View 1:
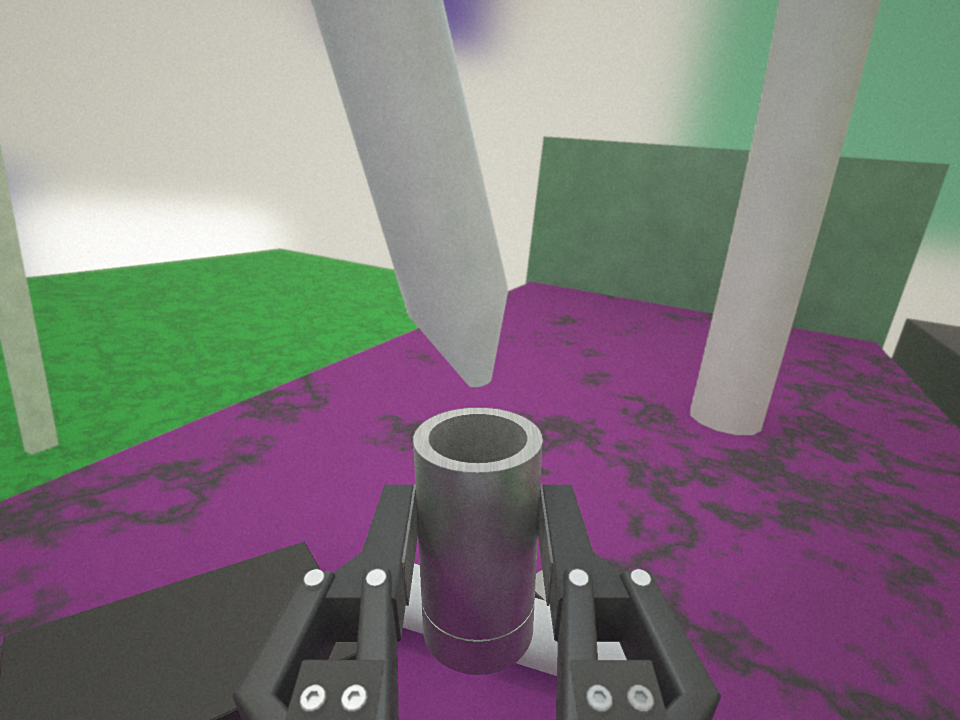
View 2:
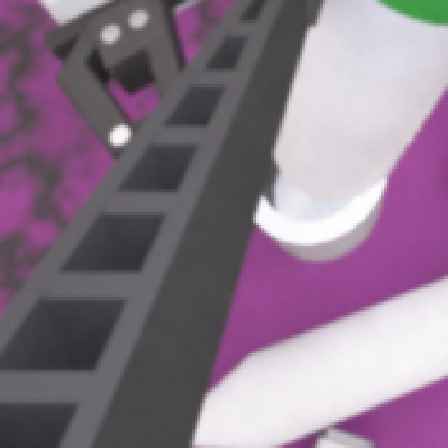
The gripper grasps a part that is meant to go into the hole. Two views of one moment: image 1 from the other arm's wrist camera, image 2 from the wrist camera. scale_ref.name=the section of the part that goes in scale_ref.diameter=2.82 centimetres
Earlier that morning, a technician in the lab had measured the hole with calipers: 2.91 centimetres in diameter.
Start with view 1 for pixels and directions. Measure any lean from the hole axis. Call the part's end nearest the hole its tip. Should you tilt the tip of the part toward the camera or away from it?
toward
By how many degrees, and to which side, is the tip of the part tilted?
14° to the right
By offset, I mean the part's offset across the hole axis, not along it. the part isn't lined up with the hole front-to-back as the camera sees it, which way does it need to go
forward, toward the camera
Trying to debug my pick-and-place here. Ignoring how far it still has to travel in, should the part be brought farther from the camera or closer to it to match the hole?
Closer
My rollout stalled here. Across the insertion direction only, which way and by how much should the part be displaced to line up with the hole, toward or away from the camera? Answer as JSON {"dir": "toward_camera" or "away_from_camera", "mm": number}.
{"dir": "toward_camera", "mm": 5.2}
